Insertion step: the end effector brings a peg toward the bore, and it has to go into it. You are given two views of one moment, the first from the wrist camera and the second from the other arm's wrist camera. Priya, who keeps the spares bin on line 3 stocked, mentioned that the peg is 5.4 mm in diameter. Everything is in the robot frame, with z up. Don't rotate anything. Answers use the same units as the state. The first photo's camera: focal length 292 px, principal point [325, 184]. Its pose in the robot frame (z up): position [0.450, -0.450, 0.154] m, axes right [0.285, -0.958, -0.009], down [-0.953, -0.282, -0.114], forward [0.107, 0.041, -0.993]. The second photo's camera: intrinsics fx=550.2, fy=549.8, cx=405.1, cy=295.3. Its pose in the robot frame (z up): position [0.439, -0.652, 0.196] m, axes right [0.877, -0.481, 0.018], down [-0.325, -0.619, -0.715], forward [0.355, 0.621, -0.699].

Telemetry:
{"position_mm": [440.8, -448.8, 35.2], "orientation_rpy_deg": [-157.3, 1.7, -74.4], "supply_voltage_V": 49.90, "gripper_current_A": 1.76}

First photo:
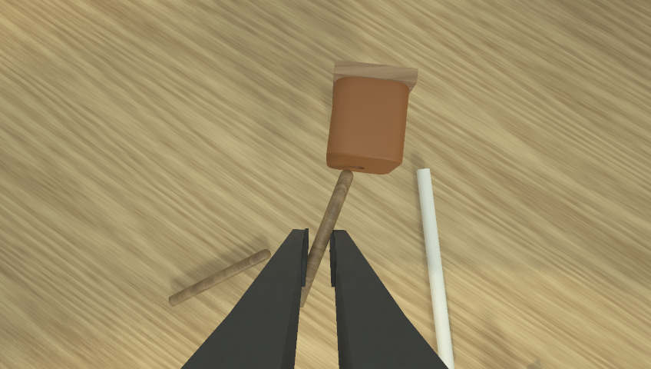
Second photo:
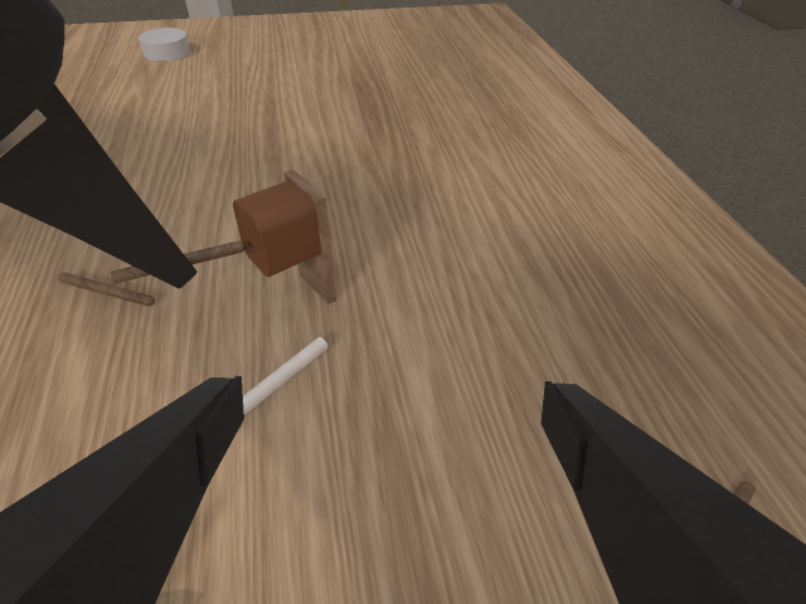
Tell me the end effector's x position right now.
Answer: 440.8 mm
